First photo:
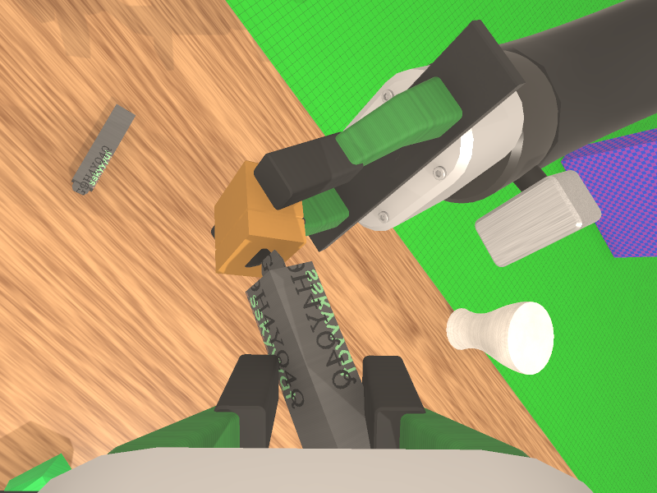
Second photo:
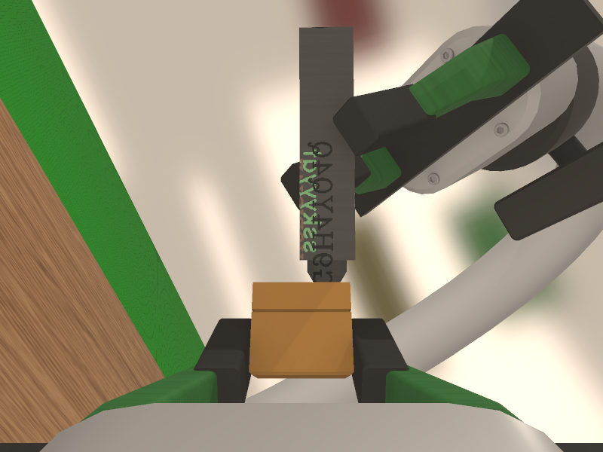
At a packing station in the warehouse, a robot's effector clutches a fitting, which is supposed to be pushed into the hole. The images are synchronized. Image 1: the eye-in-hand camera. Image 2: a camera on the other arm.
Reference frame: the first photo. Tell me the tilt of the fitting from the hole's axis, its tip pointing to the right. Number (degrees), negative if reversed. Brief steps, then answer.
Tip at x=269, y=255
50 mm back along its center line: x=339, y=435
If it were straight, that would be at x=284, y=451
The difference has a component of 59.0 px to the right
At about 4.16 px/mm, that's 59.0 / 4.16 = 14.2 mm
Its back end leans asin(14.2 / 50) = 16° that way, so its tip points to the left
Answer: -16
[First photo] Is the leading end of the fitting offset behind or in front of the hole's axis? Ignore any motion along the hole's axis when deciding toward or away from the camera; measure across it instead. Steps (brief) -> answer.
The first photo: tip at x=269, y=255, hole at x=259, y=258
The second photo: tip at x=327, y=282, hole at x=301, y=289
Let g be the gap along the axis, d the offset away from the first photo's camera, and s the offset to the right in the first photo
s ≈ 3.1 mm
In the first photo it looks -0.7 mm out along the axis: 0.91 g + 0.41 d = -0.7
In the second photo it looks 7.5 mm across the axis (right is positive): -0.91 d + 0.42 s = 7.5
Solving: g = 2.3 mm, d = -6.8 mm
Answer: In front
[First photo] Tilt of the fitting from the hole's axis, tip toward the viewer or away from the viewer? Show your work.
If it were straight, the fitting would be seen about 66° from end-on
It's seen about 75° from end-on
Its back end leans 75 - 66 = 9° away from the viewer, so its tip points toward the viewer
Answer: Toward
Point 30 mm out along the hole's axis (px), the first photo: x=265, y=362
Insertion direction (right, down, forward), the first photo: [-0.12, -0.90, 0.42]
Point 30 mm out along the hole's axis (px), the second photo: x=301, y=196
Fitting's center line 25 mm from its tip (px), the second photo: x=326, y=196
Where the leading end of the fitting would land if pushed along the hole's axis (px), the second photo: x=327, y=289
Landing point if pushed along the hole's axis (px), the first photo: x=269, y=247
